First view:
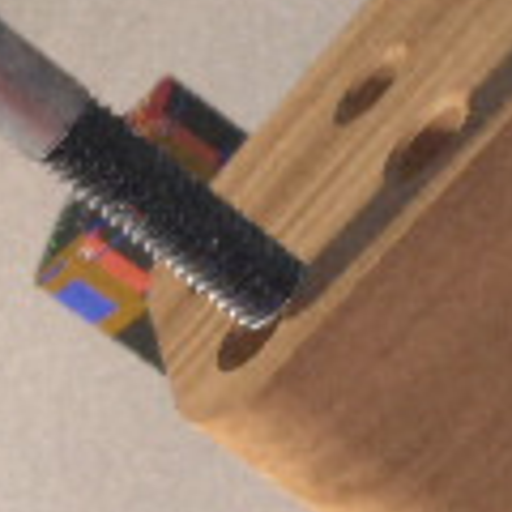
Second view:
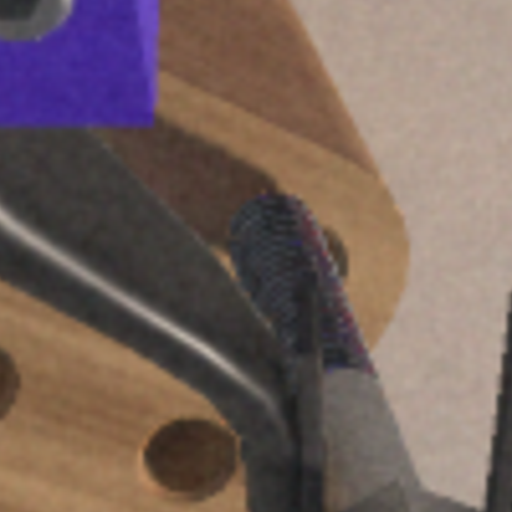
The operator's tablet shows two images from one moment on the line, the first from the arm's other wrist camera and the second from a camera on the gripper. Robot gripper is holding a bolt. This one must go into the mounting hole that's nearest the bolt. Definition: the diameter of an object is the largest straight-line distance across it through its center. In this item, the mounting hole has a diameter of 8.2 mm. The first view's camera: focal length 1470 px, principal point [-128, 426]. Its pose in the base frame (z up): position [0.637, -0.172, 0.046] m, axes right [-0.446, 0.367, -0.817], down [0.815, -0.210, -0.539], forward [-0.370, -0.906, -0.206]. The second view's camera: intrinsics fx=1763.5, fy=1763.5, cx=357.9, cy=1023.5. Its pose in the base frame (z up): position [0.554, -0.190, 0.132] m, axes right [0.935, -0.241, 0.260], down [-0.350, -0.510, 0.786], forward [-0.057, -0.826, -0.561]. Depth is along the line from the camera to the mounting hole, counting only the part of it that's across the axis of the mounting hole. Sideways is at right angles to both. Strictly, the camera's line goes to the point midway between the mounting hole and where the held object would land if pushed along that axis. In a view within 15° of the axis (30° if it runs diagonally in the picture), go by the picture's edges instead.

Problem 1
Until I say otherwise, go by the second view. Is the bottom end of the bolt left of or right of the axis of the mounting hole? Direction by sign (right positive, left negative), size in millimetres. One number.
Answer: -0.4
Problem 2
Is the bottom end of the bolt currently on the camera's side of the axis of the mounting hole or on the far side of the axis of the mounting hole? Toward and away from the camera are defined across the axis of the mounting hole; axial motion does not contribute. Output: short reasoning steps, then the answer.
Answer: The second view: leading end at [271, 233], mounting hole at [293, 271]
The first view: leading end at [276, 296], mounting hole at [252, 328]
Let g be the gap along the axis, d the offset away from the second view's camera, and s the offset to the right in the second view
s ≈ -0.4 mm
In the second view it looks -3.4 mm out along the axis: 0.55 g + 0.83 d = -3.4
In the first view it looks 0.0 mm out along the axis: 0.93 g + 0.28 d - 0.23 s = 0.0
Solving: g = 1.4 mm, d = -5.0 mm
Answer: Camera's side
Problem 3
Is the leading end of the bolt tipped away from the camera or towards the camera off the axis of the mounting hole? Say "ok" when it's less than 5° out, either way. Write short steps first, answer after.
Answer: If it were straight, the bolt would be seen about 32° from end-on
It's seen about 32° from end-on
Its rear end leans 32 - 32 = 0°
Answer: ok
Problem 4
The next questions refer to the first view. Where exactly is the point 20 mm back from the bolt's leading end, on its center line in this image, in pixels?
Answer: [108, 163]
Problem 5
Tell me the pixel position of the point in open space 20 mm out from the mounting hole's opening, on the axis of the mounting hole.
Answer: [84, 206]
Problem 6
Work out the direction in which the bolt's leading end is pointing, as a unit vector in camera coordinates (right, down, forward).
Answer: [0.80, 0.57, 0.20]
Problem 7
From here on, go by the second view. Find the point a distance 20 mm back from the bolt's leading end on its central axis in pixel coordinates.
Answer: [322, 372]
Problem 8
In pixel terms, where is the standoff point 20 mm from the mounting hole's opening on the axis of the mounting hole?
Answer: [353, 407]
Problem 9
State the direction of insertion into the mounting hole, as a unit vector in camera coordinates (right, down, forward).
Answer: [-0.26, -0.79, 0.56]
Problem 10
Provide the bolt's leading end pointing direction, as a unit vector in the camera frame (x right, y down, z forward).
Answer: [-0.23, -0.79, 0.57]
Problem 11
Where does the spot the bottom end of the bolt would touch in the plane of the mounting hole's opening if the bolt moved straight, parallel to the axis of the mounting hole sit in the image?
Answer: [267, 224]
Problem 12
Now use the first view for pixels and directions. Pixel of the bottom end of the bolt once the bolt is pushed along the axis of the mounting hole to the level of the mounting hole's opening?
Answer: [288, 305]
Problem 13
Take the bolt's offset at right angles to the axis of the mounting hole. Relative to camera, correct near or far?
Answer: Far
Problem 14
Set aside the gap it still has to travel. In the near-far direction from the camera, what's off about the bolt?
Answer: It's too near the camera.
